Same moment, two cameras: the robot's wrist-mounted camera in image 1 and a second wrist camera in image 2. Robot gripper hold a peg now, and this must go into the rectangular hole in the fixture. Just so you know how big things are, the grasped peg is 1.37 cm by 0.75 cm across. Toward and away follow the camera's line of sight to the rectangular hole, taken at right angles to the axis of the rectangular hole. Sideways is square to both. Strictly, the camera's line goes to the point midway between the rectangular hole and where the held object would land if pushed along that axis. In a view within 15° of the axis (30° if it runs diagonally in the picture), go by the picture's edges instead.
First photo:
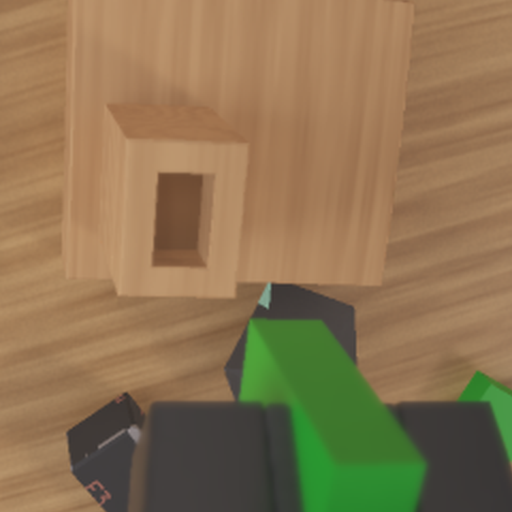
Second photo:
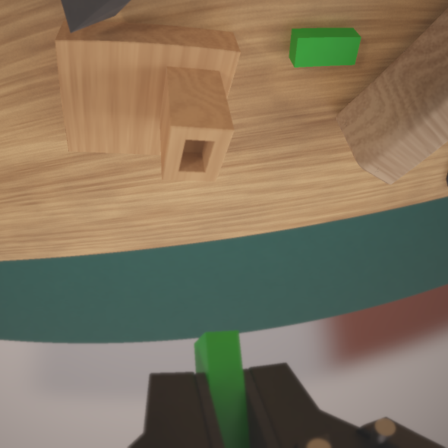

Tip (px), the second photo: (214, 337)
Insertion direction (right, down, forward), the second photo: [-0.04, -0.79, 0.62]
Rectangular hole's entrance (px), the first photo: (183, 221)
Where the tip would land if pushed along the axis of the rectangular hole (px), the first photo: (182, 221)
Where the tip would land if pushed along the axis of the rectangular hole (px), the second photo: (196, 157)

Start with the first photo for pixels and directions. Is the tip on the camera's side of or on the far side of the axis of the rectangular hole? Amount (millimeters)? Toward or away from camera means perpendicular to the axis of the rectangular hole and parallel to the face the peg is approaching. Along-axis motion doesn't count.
0 mm

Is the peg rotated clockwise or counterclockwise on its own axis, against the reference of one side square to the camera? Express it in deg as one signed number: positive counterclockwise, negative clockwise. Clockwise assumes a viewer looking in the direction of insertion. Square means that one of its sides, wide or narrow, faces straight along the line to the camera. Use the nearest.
-34
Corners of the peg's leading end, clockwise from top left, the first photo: (249, 319), (321, 320), (302, 441), (234, 441)
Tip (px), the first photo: (277, 382)
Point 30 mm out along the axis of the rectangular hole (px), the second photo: (205, 243)
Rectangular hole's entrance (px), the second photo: (195, 157)
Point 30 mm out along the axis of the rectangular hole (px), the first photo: (226, 292)
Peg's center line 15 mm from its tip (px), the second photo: (219, 399)
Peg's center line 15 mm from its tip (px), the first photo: (319, 458)

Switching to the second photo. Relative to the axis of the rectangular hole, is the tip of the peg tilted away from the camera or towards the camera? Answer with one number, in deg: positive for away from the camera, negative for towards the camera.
0

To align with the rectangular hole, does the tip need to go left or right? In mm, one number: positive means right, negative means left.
0
